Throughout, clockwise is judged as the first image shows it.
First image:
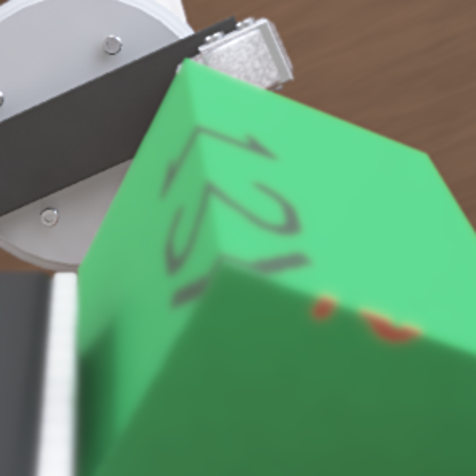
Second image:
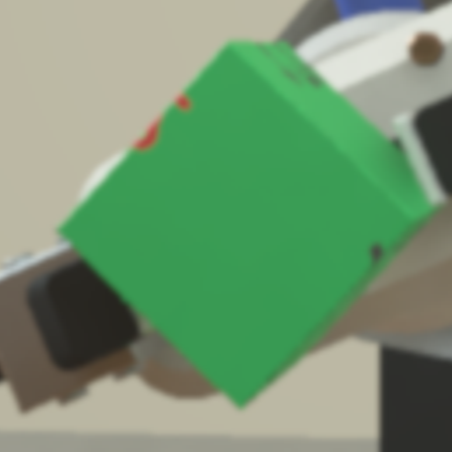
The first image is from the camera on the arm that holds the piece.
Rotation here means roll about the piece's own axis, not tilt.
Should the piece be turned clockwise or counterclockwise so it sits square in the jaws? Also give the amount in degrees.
counterclockwise, 23.1 deg
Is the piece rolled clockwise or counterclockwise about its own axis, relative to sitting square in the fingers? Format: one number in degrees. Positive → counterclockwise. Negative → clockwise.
-23.1
